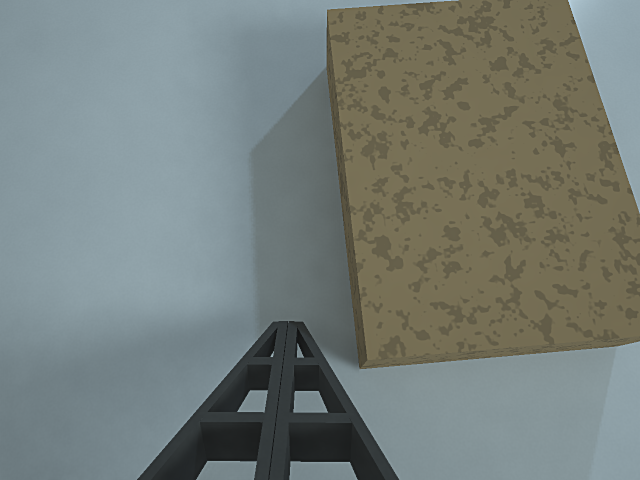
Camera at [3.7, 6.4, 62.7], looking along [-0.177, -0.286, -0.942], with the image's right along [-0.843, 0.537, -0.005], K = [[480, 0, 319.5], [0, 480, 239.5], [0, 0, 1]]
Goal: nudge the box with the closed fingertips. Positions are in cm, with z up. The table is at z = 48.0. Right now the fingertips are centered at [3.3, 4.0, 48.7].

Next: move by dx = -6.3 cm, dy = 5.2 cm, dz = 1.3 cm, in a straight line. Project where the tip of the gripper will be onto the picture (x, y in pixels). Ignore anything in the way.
[600, 359]

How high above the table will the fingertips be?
2.0 cm

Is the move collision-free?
No.
